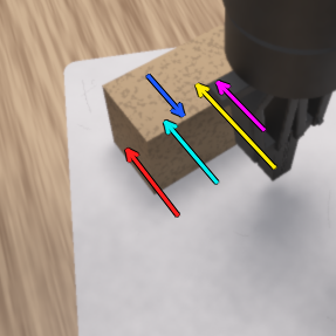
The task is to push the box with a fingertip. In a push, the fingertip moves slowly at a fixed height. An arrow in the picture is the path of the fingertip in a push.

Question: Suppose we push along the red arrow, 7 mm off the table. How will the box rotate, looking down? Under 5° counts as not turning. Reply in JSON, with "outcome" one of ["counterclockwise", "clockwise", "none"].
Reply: {"outcome": "clockwise"}

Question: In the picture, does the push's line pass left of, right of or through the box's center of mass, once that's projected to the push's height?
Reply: Left of it

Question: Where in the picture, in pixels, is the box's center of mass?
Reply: (188, 108)

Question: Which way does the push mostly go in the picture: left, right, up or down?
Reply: up

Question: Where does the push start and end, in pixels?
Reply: From (177, 214) to (127, 150)
